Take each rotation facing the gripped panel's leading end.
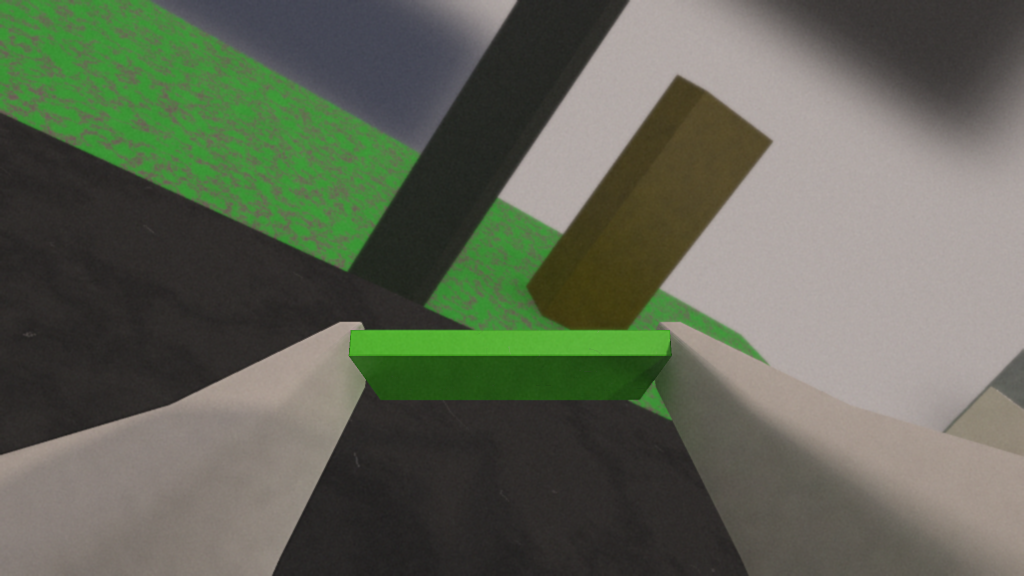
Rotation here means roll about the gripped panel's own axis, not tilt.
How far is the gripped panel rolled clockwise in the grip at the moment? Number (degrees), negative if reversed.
0.0

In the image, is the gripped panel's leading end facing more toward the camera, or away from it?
Away
